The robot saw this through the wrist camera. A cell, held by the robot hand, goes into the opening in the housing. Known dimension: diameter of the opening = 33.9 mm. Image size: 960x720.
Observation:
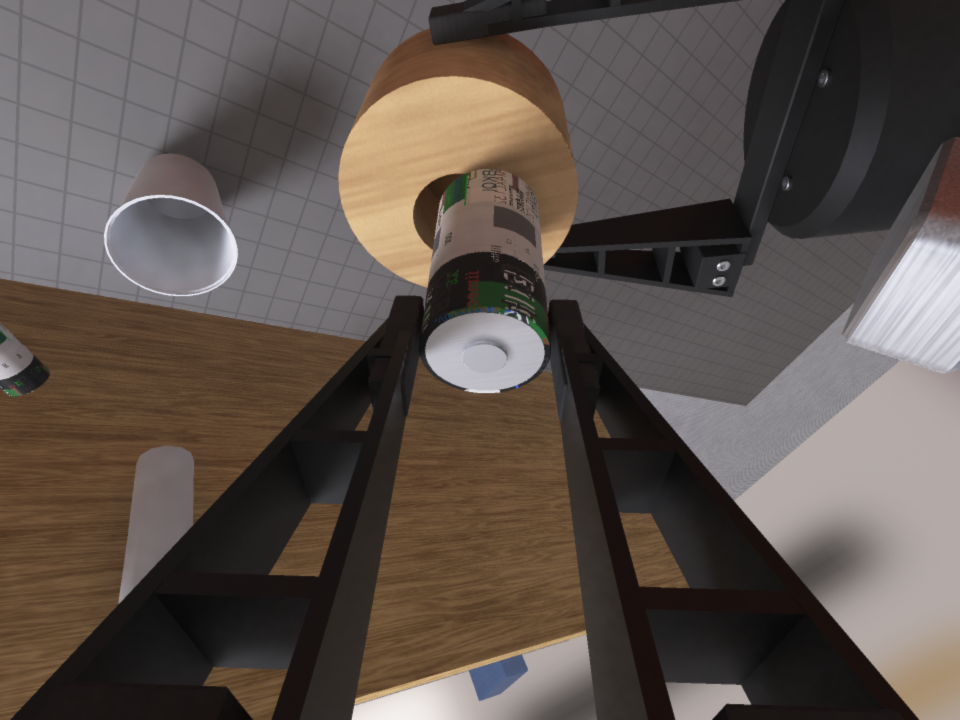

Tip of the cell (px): x=488, y=215
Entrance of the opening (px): x=462, y=220
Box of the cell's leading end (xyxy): [438, 168, 538, 255]
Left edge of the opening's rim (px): x=412, y=216
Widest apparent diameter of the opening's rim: 100 px
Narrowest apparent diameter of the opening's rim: 86 px
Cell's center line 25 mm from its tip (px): x=487, y=263
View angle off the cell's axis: 33 degrees
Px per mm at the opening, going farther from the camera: 2.5
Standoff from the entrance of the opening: 2 mm
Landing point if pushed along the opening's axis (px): x=488, y=211
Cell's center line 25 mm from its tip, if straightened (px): x=487, y=263
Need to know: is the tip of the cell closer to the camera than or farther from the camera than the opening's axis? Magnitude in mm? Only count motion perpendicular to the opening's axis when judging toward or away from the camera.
4 mm closer
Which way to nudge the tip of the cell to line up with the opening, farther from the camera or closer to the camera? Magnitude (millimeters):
4 mm farther
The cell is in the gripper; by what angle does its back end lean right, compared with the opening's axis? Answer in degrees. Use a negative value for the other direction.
0
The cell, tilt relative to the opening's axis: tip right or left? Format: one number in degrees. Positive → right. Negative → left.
0
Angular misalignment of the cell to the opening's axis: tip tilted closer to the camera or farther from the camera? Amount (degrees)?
0 degrees
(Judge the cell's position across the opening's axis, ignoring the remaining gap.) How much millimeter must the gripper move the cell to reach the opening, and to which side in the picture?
9 mm to the left
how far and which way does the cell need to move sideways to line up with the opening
9 mm left
